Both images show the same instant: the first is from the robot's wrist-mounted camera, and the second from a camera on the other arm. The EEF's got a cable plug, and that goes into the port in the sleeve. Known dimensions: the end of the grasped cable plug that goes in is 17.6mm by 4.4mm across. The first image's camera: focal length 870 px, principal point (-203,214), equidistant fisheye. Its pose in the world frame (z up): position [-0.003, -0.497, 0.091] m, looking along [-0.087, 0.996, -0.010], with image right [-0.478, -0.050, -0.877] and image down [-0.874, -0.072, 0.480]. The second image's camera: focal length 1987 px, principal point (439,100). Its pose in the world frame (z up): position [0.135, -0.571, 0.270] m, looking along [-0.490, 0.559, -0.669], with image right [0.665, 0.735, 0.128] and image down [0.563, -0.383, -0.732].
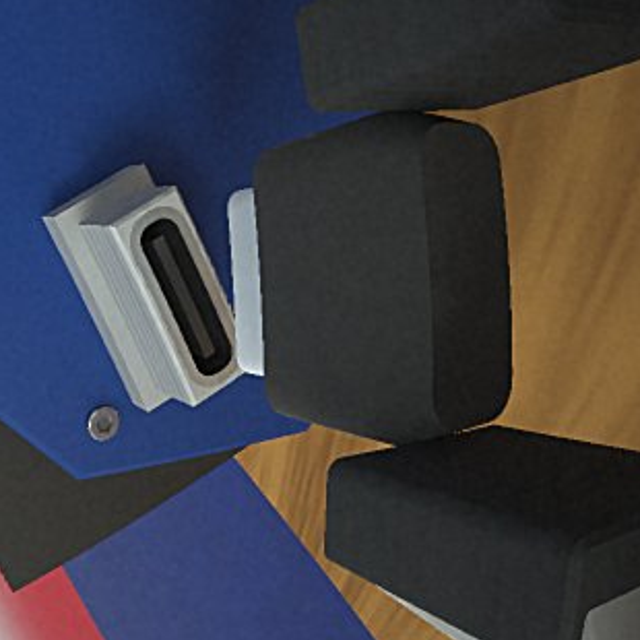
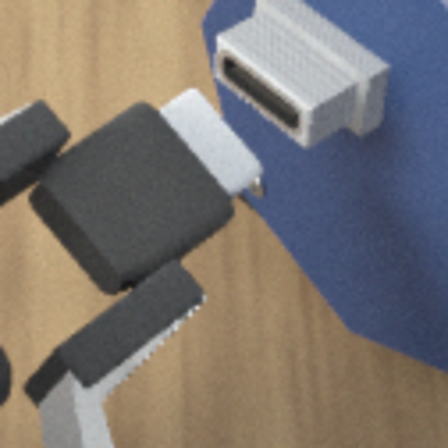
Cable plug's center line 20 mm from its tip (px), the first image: (367,278)
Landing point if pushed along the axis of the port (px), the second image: (260,112)
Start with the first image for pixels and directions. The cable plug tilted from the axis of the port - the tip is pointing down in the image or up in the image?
Down
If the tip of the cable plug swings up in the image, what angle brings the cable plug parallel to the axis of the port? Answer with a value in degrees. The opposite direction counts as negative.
4
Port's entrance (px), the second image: (260,92)
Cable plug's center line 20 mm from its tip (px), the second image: (134,197)
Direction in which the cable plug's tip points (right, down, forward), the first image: [0.04, 0.08, 1.00]
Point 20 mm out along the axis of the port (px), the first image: (291,321)
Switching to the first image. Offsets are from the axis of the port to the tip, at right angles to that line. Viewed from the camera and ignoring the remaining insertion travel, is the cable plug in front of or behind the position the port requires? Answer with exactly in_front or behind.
behind
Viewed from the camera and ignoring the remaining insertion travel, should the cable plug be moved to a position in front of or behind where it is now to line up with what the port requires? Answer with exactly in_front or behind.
in_front
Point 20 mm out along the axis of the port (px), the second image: (162,148)
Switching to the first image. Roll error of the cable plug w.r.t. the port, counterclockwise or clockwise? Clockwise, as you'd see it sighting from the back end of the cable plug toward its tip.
Clockwise
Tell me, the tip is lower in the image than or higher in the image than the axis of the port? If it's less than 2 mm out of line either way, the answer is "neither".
Higher
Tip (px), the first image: (251,281)
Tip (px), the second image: (225,133)
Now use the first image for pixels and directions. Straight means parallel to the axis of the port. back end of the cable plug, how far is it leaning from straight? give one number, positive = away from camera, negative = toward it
-4°
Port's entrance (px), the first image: (188,298)
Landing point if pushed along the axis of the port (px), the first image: (216,275)
